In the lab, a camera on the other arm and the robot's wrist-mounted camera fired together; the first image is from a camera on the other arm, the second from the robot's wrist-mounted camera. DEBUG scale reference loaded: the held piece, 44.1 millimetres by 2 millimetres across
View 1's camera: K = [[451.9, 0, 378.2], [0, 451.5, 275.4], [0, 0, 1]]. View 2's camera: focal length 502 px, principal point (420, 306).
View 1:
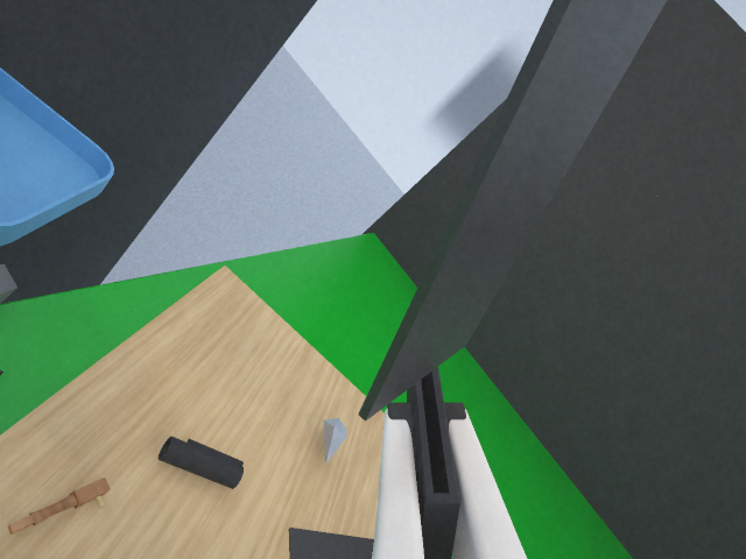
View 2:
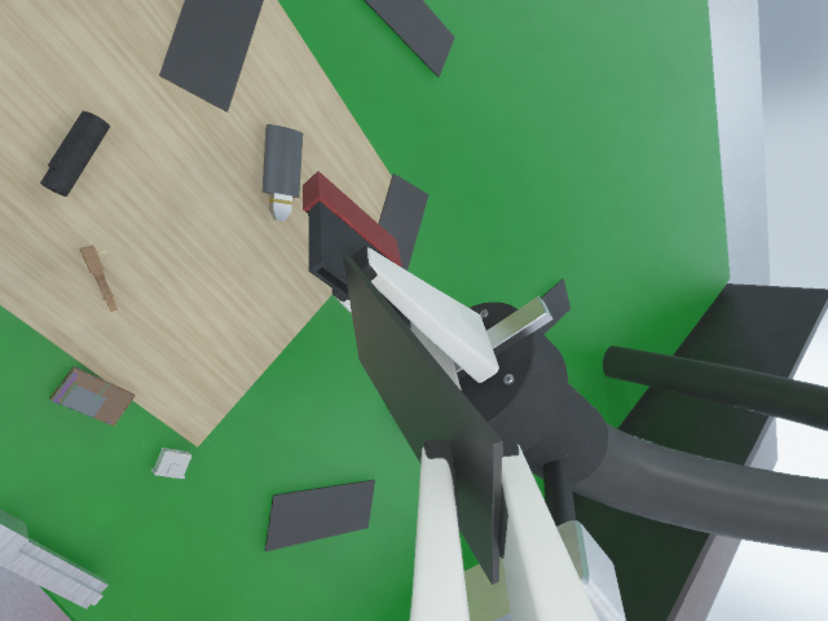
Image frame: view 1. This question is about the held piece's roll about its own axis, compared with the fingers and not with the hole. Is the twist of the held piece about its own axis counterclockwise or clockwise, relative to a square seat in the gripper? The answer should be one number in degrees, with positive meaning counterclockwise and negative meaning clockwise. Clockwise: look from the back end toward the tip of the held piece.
3

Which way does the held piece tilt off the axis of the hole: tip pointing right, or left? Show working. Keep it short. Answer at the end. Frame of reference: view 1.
Tip at (420, 374)
50 mm back along its center line: (525, 180)
If it were straight, that would be at (434, 165)
The difference has a component of 93.6 px right
At about 5.72 px/mm, that's 93.6 / 5.72 = 16.4 mm
Its back end leans asin(16.4 / 50) = 19° that way, so its tip points left
So: Left

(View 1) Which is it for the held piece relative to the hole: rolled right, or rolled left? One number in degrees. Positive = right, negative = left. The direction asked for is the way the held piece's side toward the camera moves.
-39

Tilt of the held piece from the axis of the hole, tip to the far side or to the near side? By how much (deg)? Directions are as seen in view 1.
3 degrees to the near side

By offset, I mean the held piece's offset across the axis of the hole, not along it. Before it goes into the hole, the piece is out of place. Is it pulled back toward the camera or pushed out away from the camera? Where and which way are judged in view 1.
Pushed out

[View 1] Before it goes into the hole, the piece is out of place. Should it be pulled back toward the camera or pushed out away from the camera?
Pulled back
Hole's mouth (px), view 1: (430, 402)
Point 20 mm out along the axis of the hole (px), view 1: (435, 335)
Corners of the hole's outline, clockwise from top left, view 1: (416, 340), (427, 340), (449, 493), (433, 493)
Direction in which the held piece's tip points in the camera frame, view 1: [-0.33, 0.81, 0.49]
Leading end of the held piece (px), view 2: (353, 309)
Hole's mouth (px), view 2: (363, 302)
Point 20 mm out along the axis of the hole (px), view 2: (368, 339)
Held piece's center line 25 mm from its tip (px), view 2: (376, 343)
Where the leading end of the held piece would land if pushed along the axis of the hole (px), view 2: (352, 300)
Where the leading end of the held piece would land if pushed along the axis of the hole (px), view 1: (419, 390)
